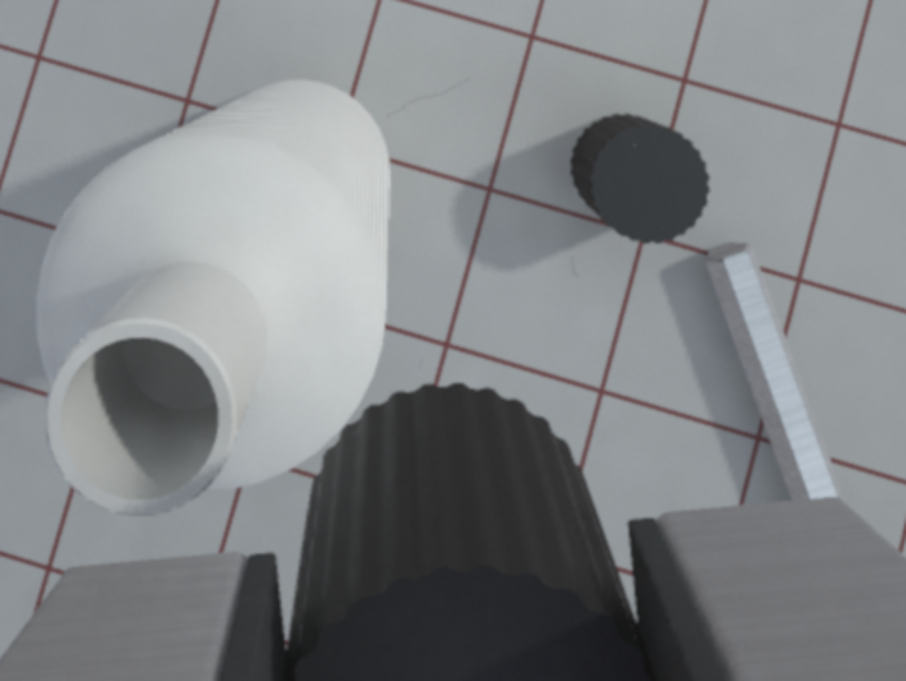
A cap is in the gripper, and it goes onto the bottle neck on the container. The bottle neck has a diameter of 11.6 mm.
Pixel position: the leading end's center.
x=449, y=522
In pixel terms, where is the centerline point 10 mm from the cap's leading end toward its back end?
x=462, y=662
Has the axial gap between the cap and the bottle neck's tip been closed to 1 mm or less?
yes
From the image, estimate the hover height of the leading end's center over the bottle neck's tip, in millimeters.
0.9
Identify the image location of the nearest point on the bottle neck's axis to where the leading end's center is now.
x=135, y=425
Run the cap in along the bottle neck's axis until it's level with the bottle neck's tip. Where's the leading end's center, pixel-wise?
x=448, y=513
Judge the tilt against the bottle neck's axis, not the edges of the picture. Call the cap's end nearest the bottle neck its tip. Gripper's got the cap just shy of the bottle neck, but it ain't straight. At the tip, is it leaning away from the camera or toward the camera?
Toward
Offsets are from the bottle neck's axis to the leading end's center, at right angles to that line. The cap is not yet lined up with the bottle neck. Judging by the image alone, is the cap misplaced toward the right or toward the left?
Toward the right
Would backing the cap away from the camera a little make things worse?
Yes
